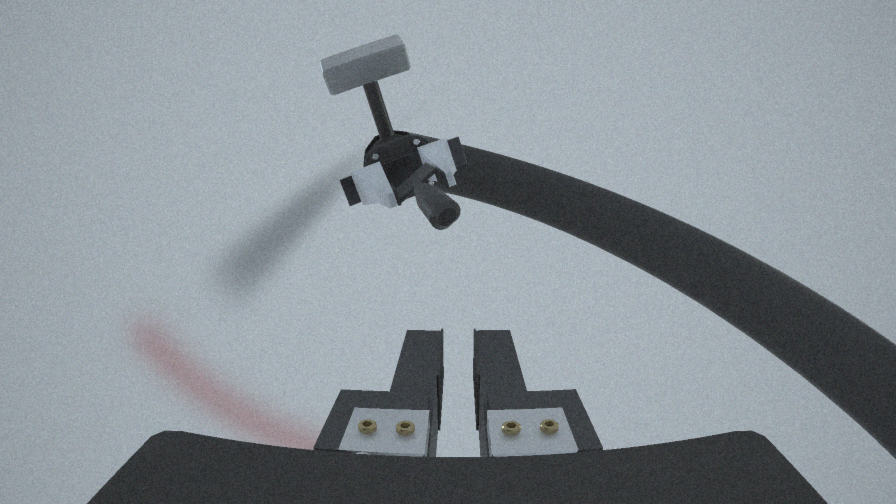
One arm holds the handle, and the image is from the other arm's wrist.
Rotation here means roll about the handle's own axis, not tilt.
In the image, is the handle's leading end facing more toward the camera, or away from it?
toward
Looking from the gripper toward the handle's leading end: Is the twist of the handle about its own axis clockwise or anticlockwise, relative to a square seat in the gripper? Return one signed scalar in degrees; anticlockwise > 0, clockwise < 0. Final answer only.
-21.9
